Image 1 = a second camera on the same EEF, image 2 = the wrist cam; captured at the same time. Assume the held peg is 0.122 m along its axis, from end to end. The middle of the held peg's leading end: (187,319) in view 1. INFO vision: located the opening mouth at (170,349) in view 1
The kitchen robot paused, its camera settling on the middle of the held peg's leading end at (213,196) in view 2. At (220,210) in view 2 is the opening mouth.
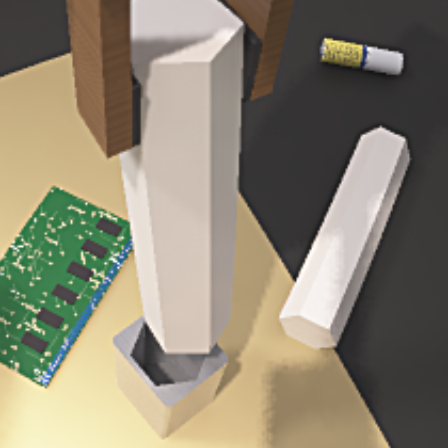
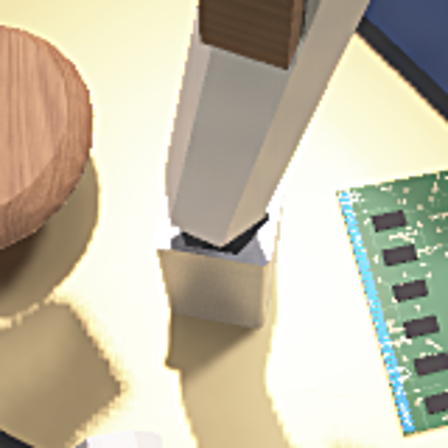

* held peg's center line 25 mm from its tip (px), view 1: (185,280)
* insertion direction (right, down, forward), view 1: [-0.01, 0.43, 0.90]
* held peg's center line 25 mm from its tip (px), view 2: (226,156)
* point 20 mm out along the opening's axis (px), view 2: (219,178)
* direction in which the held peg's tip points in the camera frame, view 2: [-0.17, 0.39, 0.90]
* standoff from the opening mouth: 2.15 cm
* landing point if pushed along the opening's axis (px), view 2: (215,228)
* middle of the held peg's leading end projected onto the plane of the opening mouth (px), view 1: (183,340)

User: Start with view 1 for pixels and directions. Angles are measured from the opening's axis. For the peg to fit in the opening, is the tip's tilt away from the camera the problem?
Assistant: No

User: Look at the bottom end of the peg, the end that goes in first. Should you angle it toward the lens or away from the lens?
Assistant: away

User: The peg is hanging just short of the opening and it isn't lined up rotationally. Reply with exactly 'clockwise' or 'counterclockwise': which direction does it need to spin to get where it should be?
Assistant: counterclockwise

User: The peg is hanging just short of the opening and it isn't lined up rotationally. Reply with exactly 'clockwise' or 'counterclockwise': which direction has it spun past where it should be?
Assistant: clockwise

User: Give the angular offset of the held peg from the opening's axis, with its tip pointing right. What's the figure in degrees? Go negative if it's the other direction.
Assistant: 6.2

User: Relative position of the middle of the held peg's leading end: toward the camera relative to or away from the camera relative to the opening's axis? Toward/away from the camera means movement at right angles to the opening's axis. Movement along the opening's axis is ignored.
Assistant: away

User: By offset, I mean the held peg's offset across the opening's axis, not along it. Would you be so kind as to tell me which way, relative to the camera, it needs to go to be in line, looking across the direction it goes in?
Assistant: Toward the camera

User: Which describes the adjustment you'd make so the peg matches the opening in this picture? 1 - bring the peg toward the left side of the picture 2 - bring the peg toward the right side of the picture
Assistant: 1

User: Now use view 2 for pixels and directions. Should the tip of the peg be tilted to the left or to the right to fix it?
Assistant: The tip should be tilted to the right.

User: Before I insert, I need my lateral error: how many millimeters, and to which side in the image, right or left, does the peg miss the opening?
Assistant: 1.9 mm, left

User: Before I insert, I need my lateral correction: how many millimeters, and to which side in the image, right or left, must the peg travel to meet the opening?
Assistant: 1.9 mm, right
